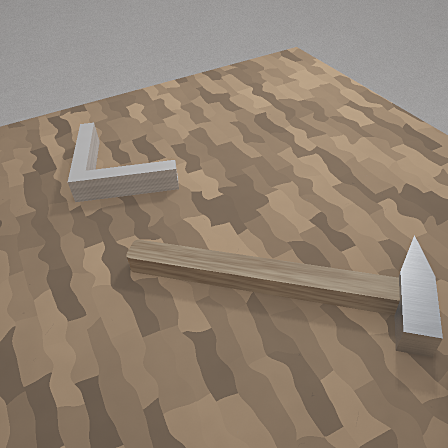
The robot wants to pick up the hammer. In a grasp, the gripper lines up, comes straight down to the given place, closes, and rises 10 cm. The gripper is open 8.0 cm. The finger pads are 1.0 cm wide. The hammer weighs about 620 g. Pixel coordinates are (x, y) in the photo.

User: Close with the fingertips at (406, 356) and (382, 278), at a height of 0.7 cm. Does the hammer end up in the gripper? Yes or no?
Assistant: Yes
